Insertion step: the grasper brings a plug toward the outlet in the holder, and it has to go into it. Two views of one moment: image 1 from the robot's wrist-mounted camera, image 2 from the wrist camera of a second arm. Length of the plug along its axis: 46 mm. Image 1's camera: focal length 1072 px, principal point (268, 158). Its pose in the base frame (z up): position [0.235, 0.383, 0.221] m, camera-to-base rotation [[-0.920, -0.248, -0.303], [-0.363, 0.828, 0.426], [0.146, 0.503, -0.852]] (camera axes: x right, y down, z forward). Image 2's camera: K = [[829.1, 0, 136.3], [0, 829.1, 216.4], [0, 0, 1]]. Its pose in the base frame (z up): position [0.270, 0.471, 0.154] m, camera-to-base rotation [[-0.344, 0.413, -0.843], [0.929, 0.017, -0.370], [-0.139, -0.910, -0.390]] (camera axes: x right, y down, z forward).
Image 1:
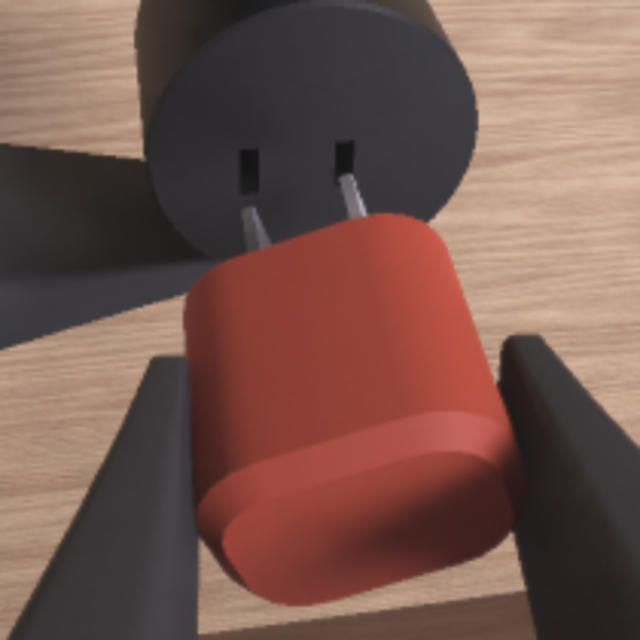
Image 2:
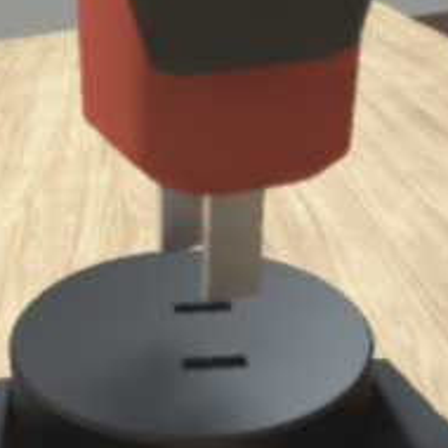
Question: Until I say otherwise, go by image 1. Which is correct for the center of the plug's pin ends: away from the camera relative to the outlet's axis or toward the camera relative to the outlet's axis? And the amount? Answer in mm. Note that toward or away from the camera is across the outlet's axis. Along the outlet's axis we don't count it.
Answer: Toward, 0.5 mm

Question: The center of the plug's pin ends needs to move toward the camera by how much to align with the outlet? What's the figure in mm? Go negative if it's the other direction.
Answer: -0.5

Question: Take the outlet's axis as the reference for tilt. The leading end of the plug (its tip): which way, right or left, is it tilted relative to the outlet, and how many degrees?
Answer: Right, 2°

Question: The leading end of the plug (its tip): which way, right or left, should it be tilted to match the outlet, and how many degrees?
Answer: Left, 2°

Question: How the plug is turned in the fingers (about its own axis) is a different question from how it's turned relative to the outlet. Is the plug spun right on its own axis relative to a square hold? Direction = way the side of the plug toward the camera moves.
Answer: No

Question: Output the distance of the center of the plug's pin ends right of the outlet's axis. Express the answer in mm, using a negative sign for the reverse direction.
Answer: -0.5

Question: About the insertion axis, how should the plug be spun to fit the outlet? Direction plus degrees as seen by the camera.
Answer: CW 19°

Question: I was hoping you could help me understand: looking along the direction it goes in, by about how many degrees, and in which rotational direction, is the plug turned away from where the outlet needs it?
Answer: 19° counterclockwise
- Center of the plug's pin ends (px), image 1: (303, 207)
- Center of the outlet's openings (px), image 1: (296, 168)
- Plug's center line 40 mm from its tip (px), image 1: (358, 476)
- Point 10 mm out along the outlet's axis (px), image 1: (310, 215)
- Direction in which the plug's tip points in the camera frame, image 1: [-0.11, -0.60, 0.79]
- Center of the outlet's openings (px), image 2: (208, 333)
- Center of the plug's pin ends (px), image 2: (205, 271)
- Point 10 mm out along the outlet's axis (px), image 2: (208, 258)
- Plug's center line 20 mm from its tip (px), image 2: (208, 104)
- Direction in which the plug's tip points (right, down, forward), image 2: [0.02, 0.90, 0.43]
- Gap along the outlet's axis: 8.7 mm
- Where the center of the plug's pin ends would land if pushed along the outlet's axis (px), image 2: (205, 336)
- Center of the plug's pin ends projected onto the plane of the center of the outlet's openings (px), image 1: (292, 166)
